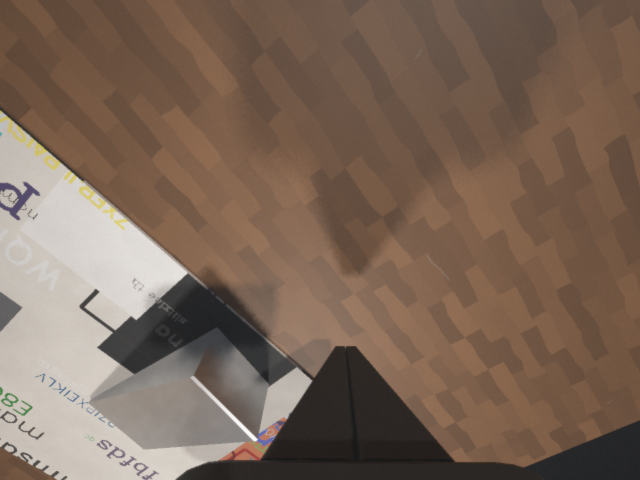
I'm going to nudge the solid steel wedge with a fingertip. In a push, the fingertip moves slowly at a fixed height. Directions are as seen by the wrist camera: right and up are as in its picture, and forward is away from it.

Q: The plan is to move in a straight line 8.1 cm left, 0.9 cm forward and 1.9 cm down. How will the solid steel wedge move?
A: It slides, and turns counterclockwise by about 15° (seen from above).
